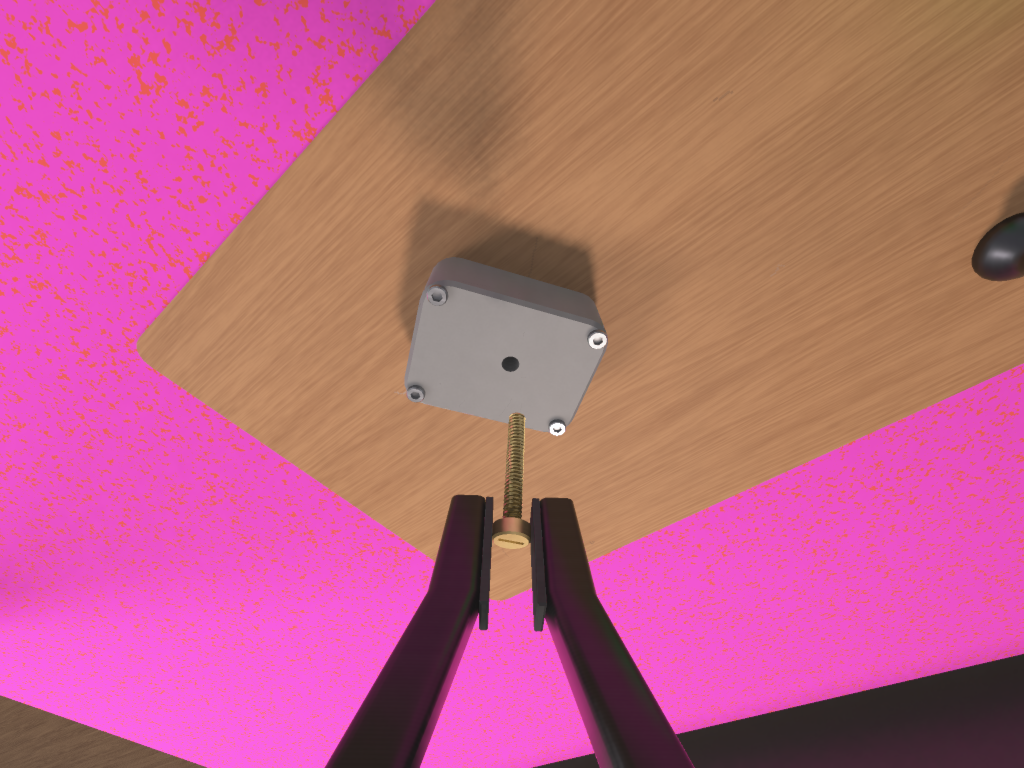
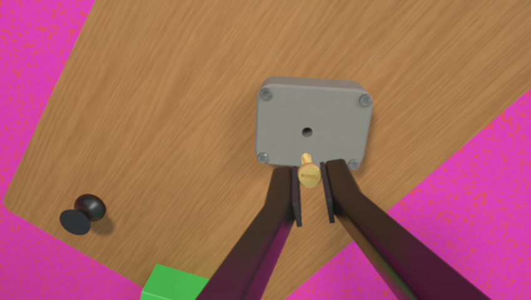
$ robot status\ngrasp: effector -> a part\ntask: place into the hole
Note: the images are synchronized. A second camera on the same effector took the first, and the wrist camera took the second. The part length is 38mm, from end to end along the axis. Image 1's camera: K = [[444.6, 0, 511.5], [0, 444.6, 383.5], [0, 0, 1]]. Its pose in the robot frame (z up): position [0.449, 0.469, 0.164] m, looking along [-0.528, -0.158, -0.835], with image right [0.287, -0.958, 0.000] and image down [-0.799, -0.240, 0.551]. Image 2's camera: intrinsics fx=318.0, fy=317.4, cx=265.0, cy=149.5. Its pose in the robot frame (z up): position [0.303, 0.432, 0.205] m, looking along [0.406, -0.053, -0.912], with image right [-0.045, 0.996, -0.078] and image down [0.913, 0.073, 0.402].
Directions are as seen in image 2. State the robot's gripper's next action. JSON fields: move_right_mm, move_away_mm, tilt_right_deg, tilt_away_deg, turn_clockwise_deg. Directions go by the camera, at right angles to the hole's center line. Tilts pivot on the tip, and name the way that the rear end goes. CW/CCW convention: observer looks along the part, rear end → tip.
{"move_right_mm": 2.0, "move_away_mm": -1.3, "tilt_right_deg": -1, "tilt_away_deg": 14, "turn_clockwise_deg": 0}
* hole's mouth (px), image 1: [510, 364]
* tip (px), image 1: [517, 417]
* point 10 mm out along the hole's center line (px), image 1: [510, 379]
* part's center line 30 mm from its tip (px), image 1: [512, 510]
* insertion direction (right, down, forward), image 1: [0.00, -0.55, 0.83]
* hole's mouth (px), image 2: [307, 132]
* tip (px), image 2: [306, 157]
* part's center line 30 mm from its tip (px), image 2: [308, 171]
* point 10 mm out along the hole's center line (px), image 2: [307, 138]
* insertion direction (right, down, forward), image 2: [0.08, -0.40, 0.91]
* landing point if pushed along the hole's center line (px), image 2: [304, 134]
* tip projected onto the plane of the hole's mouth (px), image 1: [516, 361]
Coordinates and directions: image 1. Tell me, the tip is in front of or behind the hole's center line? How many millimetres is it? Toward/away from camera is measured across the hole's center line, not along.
in front, 1.1 mm
